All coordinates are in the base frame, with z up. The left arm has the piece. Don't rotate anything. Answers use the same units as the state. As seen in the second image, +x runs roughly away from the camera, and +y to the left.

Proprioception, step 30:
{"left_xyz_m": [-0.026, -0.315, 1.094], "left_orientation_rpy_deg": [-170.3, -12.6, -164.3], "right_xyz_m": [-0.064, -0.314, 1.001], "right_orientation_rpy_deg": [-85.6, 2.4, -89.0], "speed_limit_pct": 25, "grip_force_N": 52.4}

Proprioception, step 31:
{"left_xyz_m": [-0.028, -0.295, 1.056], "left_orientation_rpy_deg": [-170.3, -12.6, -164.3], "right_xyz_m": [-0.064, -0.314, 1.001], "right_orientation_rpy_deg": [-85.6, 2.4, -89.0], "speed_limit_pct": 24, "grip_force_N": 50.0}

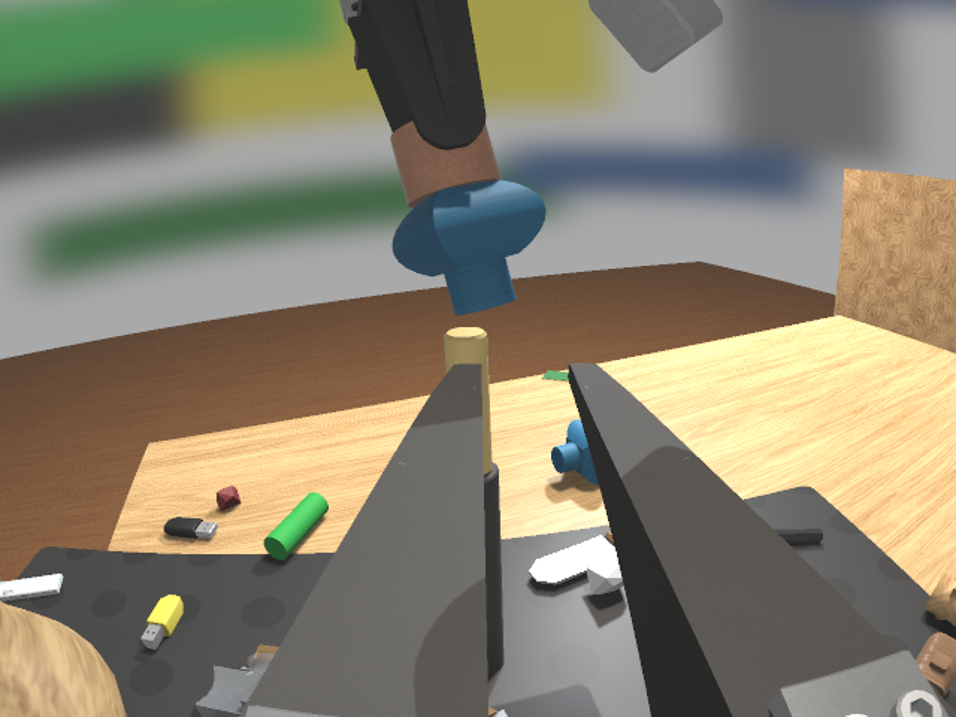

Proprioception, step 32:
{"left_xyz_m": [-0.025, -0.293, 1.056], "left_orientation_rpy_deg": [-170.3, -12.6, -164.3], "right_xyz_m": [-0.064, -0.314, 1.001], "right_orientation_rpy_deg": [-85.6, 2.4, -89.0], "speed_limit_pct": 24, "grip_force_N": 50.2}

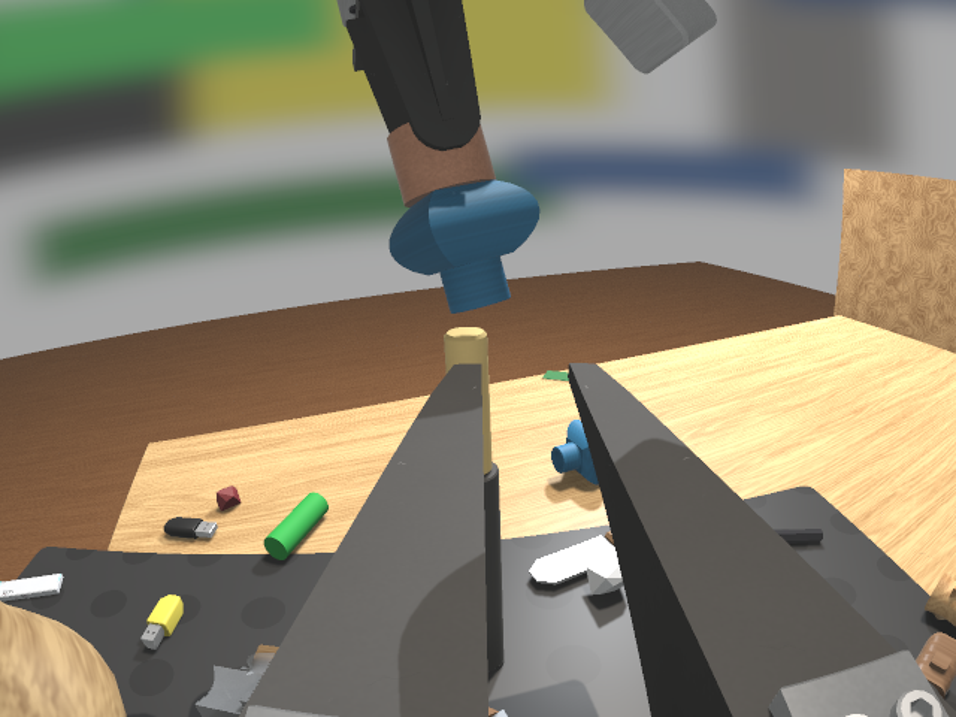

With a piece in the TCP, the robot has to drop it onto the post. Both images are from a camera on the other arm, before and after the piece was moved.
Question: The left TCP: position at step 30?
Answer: [-0.026, -0.315, 1.094]

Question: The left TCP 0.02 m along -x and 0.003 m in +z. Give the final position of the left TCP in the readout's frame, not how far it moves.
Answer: [-0.045, -0.293, 1.059]
